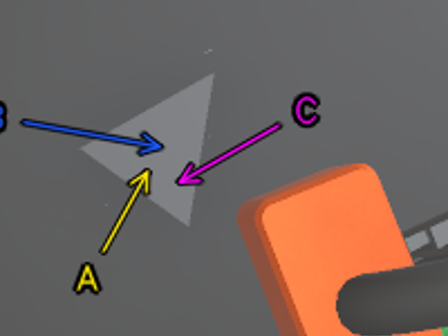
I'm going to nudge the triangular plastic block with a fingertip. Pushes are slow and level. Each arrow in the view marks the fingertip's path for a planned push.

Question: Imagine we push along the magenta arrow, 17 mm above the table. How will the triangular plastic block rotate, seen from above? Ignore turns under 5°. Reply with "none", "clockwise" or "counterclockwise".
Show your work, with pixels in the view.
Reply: The push goes from (278, 125) to (180, 182).
In the view, it goes mostly left.
The center of mass is at (160, 148).
The push's line passes below the center of mass.
Pushing left, below the center of mass, turns it clockwise.
Answer: clockwise
